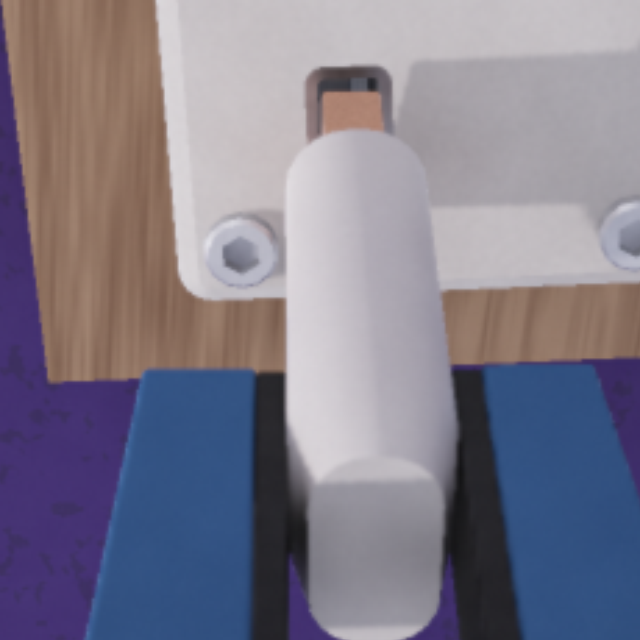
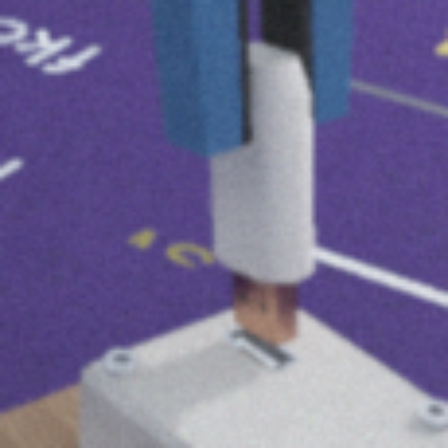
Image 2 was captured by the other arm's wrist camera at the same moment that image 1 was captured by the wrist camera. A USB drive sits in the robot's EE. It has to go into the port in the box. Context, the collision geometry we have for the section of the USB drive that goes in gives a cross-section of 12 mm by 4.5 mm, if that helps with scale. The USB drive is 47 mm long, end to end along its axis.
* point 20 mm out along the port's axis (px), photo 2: (270, 241)
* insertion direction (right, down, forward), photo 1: [-0.01, -0.47, 0.88]
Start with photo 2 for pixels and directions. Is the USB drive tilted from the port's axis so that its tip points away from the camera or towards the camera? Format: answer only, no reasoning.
towards
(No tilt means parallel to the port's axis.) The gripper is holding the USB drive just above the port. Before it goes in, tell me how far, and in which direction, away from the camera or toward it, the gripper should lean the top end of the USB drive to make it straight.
7 degrees, toward the camera
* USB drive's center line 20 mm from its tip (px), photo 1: (359, 300)
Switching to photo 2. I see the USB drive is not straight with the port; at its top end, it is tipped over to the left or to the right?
It is tipped to the left.
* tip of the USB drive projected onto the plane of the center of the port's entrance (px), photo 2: (264, 348)
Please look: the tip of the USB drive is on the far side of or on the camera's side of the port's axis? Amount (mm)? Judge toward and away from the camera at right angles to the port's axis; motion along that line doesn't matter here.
0 mm
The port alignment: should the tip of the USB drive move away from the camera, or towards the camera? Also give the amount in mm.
0 mm
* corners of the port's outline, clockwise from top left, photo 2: (225, 334), (248, 325), (296, 359), (273, 369)
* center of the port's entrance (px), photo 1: (350, 153)
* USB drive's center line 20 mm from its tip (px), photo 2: (262, 217)
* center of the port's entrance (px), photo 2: (260, 347)
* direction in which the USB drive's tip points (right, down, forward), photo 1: [-0.02, -0.61, 0.80]
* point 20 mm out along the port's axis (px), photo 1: (358, 249)
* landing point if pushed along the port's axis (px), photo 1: (349, 144)
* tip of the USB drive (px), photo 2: (265, 331)
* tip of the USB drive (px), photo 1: (350, 159)
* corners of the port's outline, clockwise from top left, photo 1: (316, 79), (379, 77), (383, 223), (323, 226)
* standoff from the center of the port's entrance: 3 mm
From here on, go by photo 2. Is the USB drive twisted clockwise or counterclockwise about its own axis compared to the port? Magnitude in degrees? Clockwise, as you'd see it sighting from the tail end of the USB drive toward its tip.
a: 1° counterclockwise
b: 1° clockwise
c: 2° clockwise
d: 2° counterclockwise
c
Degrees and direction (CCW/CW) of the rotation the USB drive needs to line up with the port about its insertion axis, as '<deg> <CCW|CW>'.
2 CCW
